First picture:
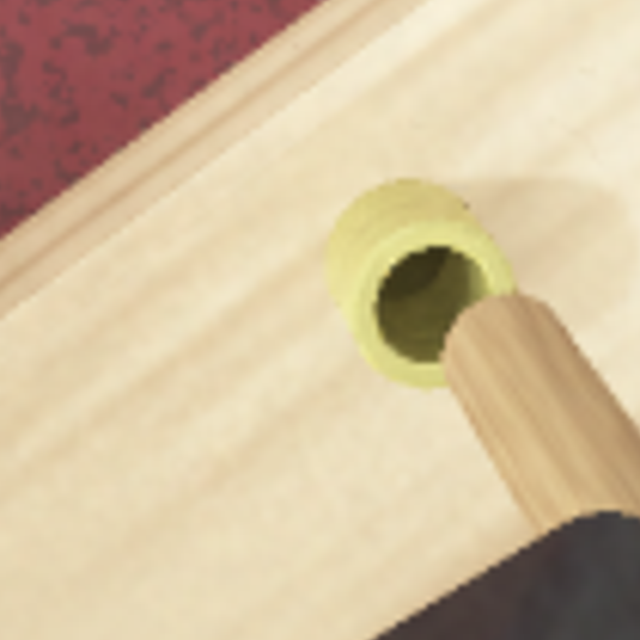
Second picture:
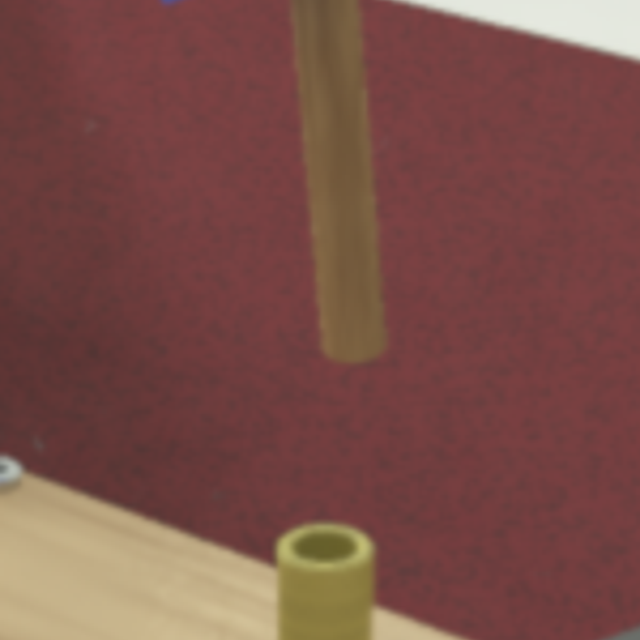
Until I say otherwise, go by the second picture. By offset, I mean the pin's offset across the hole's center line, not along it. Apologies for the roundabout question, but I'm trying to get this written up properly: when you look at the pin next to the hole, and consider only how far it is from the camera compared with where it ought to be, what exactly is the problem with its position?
It's too far from the camera
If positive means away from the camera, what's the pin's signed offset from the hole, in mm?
+1 mm
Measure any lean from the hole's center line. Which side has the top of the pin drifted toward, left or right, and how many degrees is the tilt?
Left, 5°
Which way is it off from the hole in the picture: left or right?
Right
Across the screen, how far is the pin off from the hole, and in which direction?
3 mm to the right
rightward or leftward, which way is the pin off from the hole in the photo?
rightward
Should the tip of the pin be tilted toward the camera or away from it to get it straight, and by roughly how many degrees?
Toward the camera, 4°
